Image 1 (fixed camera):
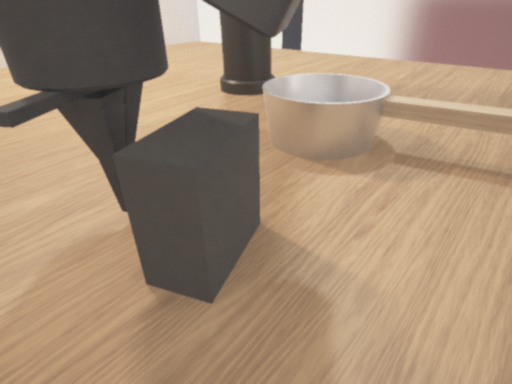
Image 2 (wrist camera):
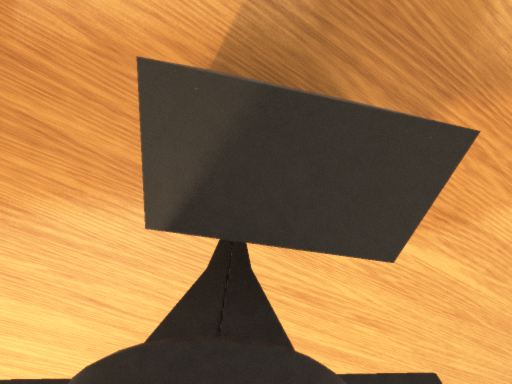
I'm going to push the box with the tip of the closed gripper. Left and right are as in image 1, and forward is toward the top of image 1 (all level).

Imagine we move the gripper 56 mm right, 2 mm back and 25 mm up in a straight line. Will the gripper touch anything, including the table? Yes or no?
Yes
